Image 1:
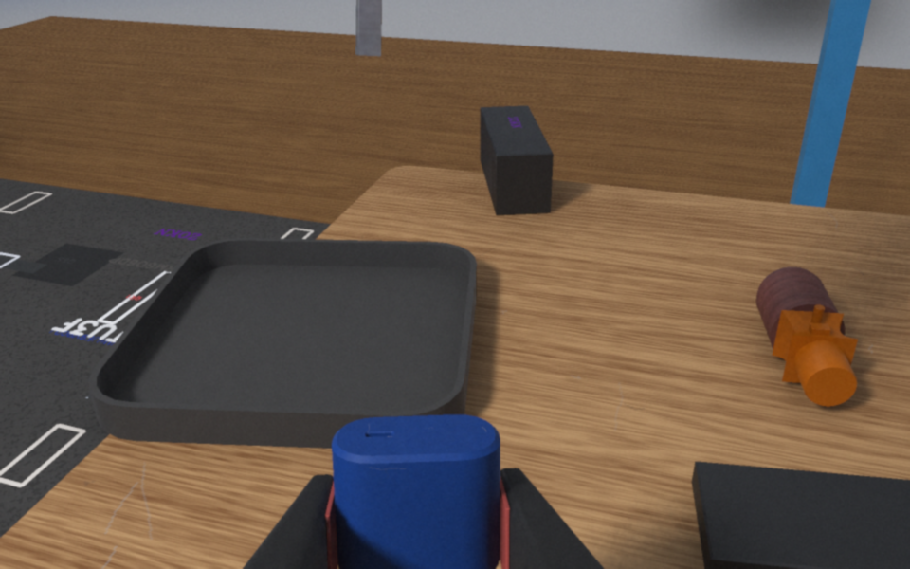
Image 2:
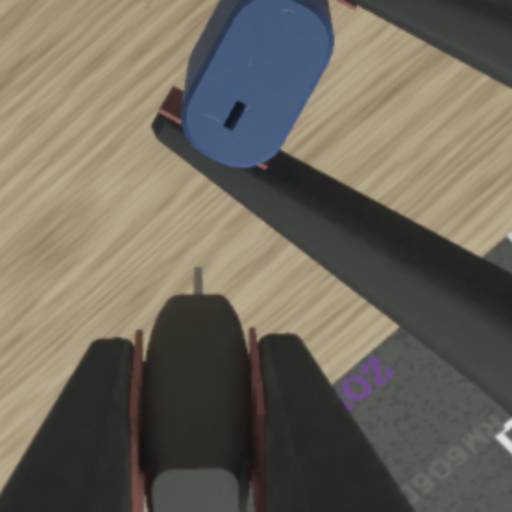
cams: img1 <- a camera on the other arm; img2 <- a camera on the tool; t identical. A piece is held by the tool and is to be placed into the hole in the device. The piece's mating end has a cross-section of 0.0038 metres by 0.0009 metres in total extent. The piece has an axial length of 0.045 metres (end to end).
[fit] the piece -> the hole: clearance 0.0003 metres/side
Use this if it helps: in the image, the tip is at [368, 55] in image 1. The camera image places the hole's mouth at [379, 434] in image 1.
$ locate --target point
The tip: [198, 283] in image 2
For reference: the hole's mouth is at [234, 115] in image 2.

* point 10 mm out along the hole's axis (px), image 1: [377, 376]
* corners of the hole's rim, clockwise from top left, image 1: [366, 432], [392, 431], [392, 435], [365, 436]
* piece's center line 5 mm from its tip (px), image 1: [369, 19]
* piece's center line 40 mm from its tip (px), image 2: [196, 479]
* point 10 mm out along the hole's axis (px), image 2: [233, 139]
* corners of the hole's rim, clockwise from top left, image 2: [237, 100], [246, 104], [232, 130], [222, 125]
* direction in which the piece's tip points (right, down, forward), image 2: [-0.03, -0.19, 0.98]
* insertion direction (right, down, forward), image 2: [0.00, -0.23, 0.97]
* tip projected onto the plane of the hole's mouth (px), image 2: [213, 103]
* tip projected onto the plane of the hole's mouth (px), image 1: [381, 424]

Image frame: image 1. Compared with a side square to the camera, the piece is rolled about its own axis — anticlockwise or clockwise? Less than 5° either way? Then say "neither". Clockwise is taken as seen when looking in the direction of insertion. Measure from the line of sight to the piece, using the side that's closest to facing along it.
anticlockwise

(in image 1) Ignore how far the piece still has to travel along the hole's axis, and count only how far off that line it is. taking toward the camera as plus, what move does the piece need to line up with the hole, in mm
+3.4 mm

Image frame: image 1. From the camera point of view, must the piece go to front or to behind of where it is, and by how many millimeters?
To front, 3.4 mm

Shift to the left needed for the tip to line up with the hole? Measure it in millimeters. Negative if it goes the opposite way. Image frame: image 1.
0.4

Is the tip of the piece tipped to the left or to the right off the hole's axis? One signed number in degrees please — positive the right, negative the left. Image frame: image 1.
-3

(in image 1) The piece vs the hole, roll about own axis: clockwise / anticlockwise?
anticlockwise

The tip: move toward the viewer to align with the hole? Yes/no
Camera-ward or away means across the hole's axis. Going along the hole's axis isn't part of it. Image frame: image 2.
no

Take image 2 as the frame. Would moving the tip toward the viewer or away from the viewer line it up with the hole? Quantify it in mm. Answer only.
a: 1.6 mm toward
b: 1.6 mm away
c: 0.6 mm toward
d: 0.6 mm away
b

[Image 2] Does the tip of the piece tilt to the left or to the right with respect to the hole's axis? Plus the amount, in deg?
left, 2°

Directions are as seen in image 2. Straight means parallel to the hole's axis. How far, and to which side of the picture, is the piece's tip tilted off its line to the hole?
2° to the left
